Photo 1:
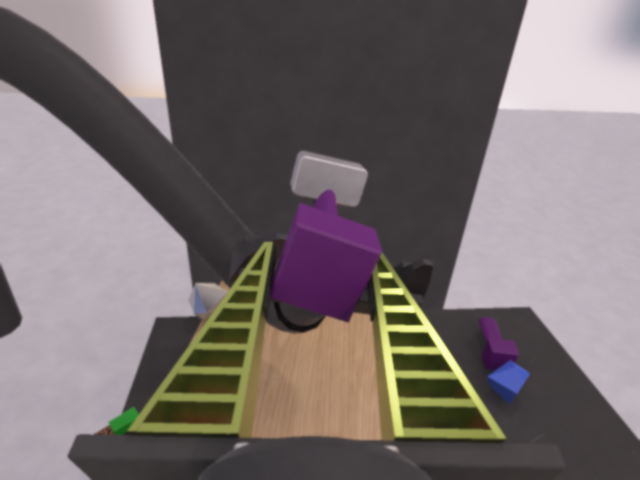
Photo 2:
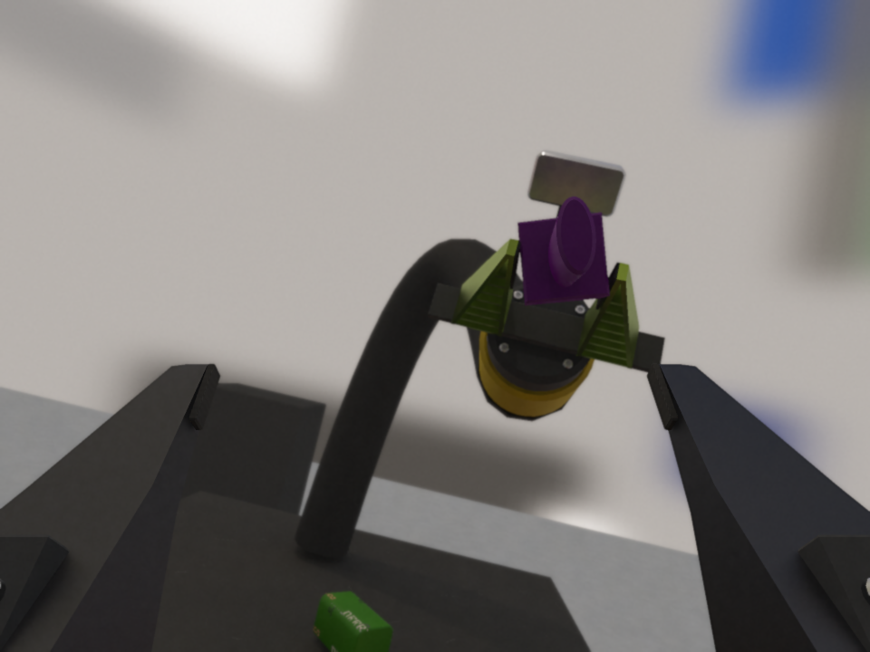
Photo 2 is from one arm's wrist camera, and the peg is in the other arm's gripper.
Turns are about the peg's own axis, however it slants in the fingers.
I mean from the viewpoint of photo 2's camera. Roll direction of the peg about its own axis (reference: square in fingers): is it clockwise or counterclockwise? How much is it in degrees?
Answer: 19° counterclockwise

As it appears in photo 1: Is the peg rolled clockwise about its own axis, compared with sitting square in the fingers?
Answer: yes
